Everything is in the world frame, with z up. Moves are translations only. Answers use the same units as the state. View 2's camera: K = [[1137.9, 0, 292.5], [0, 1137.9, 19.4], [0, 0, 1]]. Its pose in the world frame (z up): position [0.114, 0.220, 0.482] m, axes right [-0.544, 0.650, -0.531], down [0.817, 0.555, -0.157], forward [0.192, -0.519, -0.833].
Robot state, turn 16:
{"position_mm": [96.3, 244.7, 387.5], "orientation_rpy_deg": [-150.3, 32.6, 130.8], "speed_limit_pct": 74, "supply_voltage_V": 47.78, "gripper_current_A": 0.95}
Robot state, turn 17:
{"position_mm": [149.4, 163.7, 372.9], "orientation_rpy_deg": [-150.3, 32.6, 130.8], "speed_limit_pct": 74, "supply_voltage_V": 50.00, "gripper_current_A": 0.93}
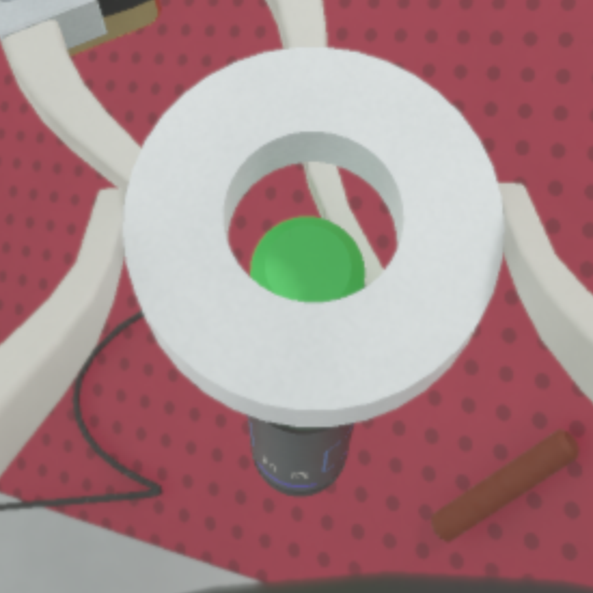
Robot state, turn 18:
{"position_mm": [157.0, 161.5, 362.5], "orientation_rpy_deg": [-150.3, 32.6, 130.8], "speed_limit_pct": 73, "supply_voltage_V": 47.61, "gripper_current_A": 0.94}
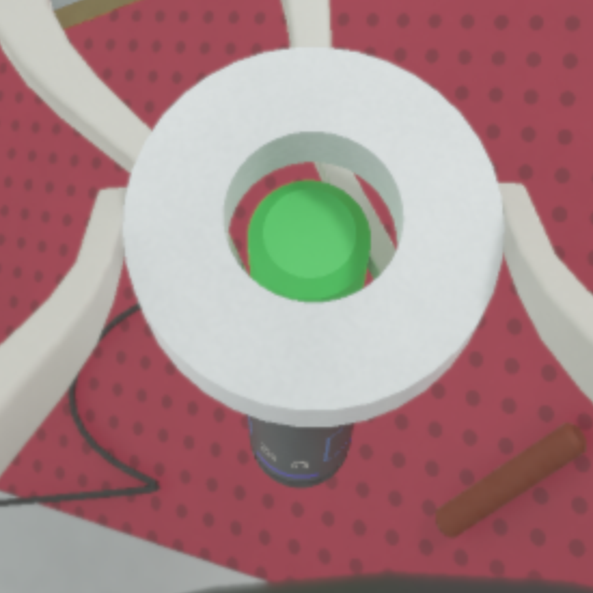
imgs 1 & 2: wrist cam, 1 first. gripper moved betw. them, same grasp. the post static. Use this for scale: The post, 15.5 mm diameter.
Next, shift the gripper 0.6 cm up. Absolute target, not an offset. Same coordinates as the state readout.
[157.0, 161.5, 368.5]
